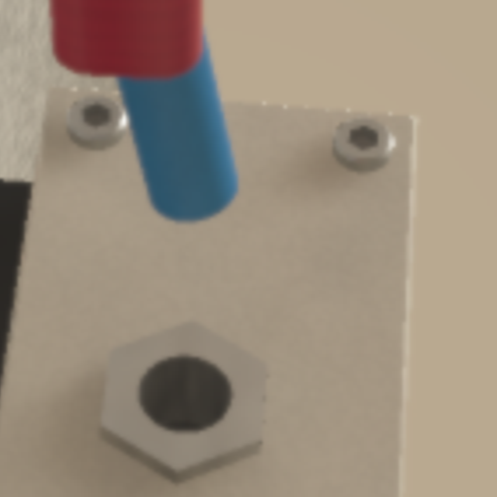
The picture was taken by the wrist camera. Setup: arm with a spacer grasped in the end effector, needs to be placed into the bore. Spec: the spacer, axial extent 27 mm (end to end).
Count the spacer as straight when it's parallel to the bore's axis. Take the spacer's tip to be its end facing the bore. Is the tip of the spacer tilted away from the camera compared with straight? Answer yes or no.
no

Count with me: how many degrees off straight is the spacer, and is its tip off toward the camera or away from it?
3 degrees, toward the camera.

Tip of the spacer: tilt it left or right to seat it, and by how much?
Left by 12°

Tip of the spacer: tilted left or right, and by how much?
Right by 12°

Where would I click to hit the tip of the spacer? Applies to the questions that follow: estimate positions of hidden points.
(193, 188)

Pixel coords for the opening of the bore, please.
(185, 393)

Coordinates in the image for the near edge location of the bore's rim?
(182, 432)

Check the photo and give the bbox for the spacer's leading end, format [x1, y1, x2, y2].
[148, 154, 238, 222]

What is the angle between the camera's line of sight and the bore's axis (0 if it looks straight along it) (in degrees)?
35

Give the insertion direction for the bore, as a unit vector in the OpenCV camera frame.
[-0.02, 0.56, 0.83]

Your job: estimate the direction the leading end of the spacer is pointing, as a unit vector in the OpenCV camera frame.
[0.18, 0.60, 0.78]

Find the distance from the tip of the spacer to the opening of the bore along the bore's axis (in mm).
29.8

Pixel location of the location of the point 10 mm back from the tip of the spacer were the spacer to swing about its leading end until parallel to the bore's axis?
(197, 105)

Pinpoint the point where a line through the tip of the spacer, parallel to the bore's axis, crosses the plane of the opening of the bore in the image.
(182, 396)

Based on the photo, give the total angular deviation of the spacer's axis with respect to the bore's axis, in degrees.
12
